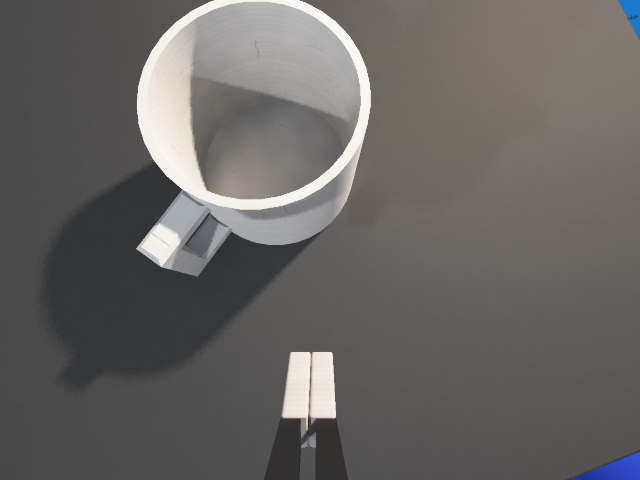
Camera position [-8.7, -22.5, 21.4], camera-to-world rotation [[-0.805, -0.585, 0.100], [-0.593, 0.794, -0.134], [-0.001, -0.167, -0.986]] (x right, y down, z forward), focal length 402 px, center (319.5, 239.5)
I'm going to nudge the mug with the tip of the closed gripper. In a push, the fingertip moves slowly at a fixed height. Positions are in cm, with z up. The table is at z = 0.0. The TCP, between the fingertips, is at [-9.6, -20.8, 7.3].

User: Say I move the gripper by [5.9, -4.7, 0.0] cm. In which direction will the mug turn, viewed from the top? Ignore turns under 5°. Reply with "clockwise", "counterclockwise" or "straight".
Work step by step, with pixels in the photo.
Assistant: The push goes from [311, 364] to [258, 158].
In the photo, it goes mostly up.
The center of mass is at [262, 156]. Projected to the push's height, it's at [247, 116].
The push's line passes through the center of mass.
Pushing up, through the center of mass, slides it with almost no turn.
Answer: straight
